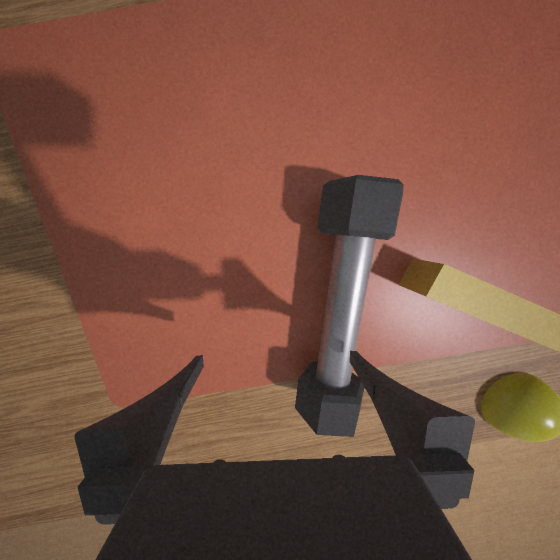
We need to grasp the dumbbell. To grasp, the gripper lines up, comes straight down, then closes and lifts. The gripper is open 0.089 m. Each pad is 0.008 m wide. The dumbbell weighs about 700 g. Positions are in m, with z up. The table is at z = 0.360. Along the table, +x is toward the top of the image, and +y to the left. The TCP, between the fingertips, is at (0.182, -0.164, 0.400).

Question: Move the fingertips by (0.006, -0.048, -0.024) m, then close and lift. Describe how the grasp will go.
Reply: It's held firmly, and lifts cleanly.

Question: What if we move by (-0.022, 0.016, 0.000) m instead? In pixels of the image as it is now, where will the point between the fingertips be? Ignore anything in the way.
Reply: (252, 389)

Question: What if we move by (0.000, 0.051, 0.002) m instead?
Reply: (191, 360)
